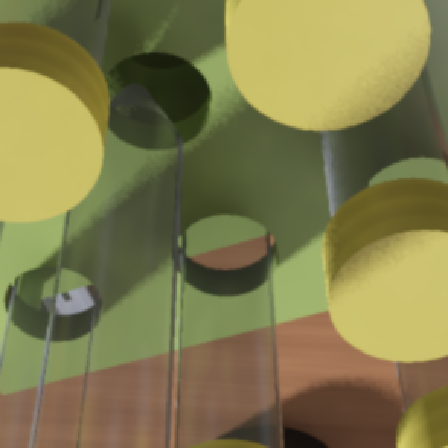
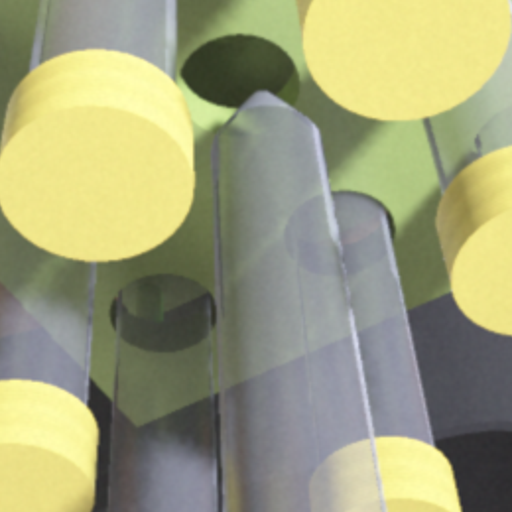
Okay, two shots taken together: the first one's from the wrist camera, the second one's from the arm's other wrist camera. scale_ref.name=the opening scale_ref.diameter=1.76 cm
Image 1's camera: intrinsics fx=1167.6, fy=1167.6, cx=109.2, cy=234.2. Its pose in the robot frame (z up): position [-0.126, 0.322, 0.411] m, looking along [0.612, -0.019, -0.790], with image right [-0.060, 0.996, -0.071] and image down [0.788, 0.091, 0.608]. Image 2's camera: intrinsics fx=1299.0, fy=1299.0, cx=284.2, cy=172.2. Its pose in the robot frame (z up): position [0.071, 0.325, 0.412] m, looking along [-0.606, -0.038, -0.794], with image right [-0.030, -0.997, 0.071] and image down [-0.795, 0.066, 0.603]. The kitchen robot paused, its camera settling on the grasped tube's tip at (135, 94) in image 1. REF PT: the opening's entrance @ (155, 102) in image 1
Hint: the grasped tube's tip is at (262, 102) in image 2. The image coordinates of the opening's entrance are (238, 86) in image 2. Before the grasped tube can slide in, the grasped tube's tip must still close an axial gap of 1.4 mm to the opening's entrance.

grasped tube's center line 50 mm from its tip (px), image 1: (111, 332)
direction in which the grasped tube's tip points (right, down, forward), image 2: [-0.07, -0.55, 0.83]
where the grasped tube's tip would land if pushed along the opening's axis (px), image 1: (135, 89)
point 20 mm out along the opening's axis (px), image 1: (149, 176)

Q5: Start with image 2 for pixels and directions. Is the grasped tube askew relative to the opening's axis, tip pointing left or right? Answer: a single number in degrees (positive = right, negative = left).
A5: 0
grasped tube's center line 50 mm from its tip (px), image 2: (285, 328)

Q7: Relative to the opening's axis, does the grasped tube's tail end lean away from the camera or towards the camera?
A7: towards

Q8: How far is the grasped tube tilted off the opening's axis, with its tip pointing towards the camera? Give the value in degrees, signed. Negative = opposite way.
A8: -4
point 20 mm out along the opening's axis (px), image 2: (245, 170)
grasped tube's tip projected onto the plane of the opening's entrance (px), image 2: (261, 97)

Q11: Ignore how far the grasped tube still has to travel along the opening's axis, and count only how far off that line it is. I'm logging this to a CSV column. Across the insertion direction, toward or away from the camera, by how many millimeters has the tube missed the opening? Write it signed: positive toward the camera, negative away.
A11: -2.1

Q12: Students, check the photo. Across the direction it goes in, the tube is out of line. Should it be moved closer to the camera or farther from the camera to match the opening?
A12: Closer
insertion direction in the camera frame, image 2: [-0.07, -0.60, 0.79]

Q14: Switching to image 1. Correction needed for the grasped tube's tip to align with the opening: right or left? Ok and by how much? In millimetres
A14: right, 3.2 mm

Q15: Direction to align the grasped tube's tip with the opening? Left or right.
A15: right
